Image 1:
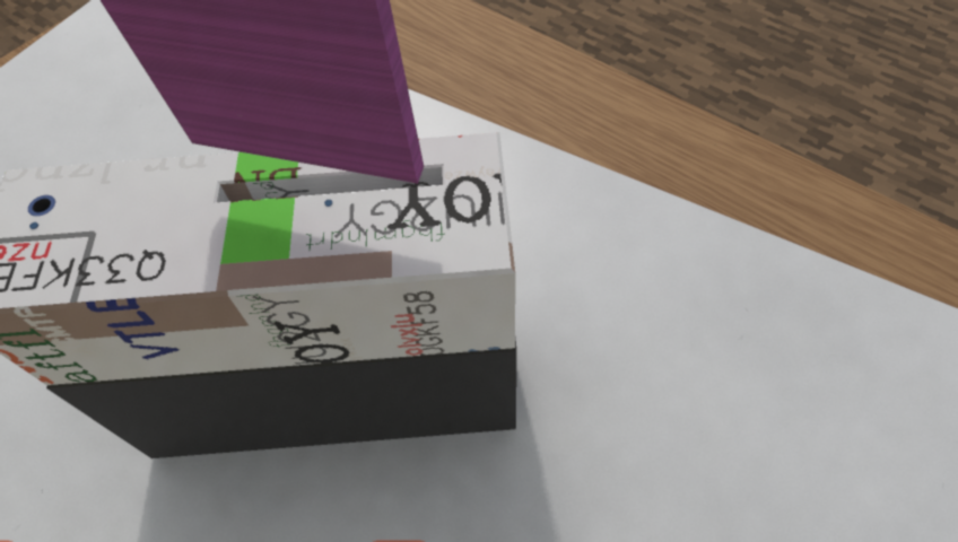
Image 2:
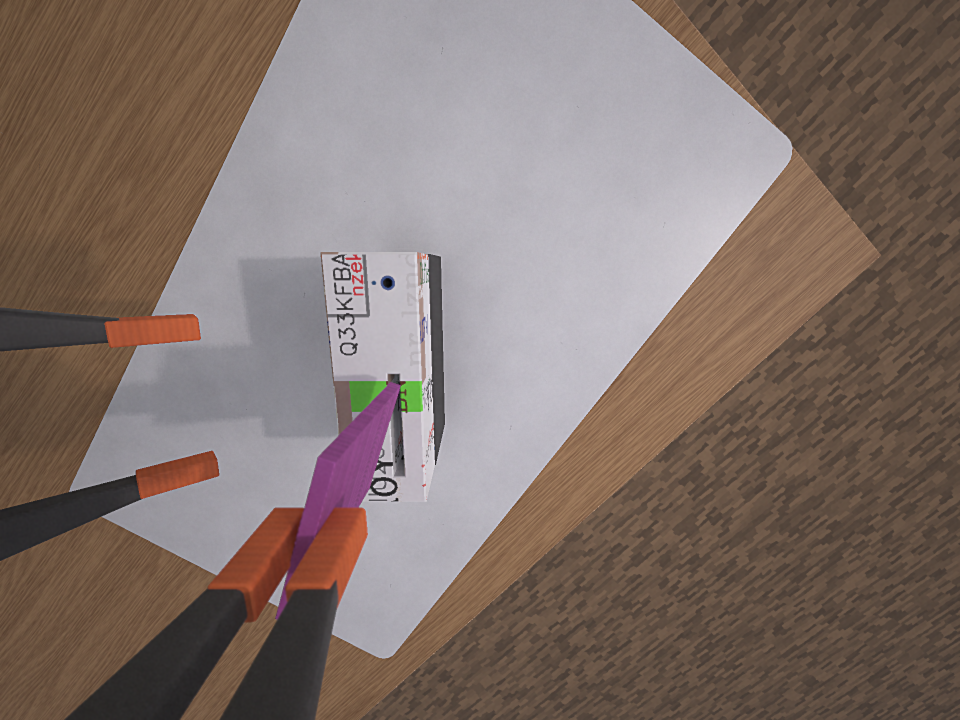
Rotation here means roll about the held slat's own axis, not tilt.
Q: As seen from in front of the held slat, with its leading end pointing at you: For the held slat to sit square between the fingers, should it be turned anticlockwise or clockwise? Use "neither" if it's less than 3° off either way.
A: Clockwise
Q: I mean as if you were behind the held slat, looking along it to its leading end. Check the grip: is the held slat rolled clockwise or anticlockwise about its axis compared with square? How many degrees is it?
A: 19° clockwise
